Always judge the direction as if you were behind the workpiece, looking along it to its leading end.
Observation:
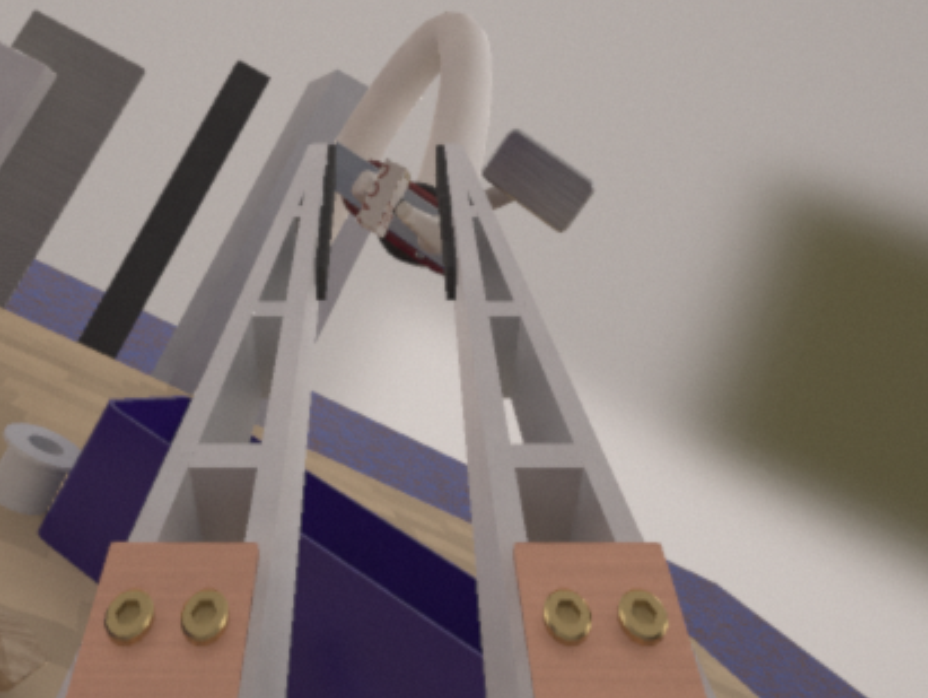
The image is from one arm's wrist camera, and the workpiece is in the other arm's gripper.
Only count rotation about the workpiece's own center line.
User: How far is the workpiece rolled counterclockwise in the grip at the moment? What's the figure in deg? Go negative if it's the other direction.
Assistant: -8.9

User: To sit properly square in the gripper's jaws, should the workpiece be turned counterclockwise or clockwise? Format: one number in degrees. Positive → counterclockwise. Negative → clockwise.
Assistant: 8.9
